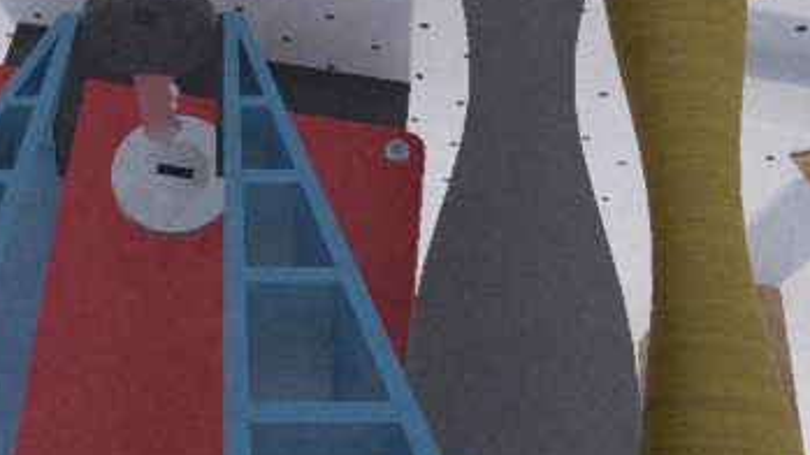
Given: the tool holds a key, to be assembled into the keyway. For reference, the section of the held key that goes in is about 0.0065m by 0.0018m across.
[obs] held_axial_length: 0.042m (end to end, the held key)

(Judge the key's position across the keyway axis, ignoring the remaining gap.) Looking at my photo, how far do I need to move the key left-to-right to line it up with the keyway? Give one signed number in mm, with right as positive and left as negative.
+1.0 mm

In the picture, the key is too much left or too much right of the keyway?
Too much left

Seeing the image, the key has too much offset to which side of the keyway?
The left

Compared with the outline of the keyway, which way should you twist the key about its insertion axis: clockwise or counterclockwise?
Twist it clockwise.

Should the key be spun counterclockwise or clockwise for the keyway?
Clockwise

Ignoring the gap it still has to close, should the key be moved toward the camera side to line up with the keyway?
No
